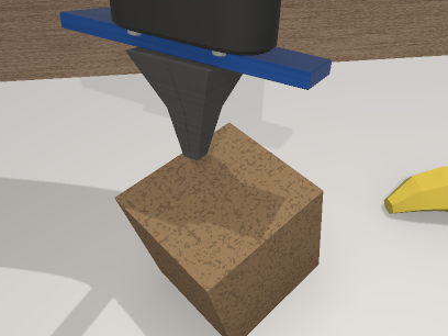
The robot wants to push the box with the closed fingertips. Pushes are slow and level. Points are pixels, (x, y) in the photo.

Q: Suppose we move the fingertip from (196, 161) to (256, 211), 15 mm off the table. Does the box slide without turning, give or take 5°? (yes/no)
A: no
